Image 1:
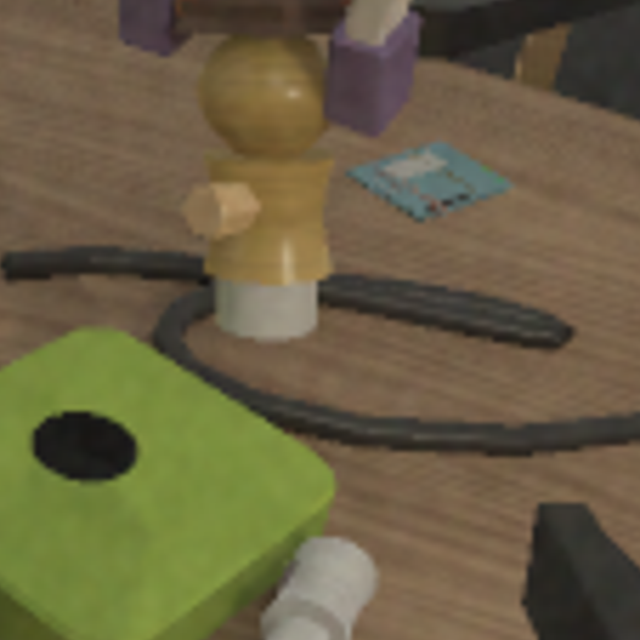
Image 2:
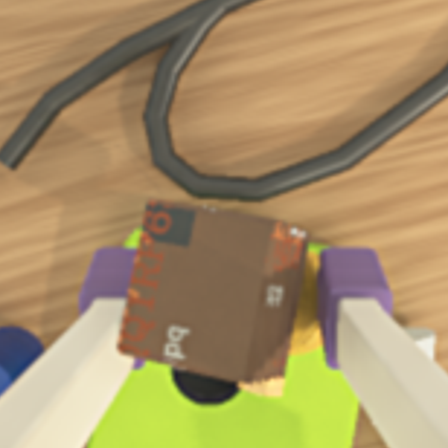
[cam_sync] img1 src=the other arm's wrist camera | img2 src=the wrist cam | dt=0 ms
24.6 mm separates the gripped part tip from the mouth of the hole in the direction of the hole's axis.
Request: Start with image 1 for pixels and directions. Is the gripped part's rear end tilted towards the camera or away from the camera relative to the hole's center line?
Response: Away

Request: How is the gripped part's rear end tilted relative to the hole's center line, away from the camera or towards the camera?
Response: Away

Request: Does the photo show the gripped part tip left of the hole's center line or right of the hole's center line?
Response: Right

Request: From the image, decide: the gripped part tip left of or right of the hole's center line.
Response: Right

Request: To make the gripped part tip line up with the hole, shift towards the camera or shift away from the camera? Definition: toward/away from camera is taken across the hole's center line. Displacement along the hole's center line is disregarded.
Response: Towards

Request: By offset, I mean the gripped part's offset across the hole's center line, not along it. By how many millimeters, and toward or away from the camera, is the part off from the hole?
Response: 10.3 mm away from the camera.

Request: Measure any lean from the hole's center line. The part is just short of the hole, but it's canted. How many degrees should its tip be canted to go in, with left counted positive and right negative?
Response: +10°

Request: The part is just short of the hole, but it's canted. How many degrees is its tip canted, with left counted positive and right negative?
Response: -10°
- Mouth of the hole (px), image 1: [84, 445]
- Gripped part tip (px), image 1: [266, 326]
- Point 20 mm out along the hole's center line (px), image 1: [97, 353]
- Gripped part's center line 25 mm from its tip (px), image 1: [268, 179]
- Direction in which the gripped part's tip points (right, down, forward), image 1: [0.03, 0.91, 0.42]
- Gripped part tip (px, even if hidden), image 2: [301, 301]
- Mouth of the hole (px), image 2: [209, 367]
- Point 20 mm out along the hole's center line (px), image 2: [206, 390]
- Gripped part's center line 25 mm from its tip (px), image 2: [273, 297]
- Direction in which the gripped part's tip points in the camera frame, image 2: [0.29, 0.21, 0.93]
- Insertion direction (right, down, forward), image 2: [0.00, 0.01, 1.00]
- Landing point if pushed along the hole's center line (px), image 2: [294, 282]
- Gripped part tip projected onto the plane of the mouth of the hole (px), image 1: [241, 438]

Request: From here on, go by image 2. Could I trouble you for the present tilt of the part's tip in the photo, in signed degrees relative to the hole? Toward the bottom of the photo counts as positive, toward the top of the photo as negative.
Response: +12°

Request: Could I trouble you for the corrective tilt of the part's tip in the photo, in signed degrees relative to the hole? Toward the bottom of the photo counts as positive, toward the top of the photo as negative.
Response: -12°
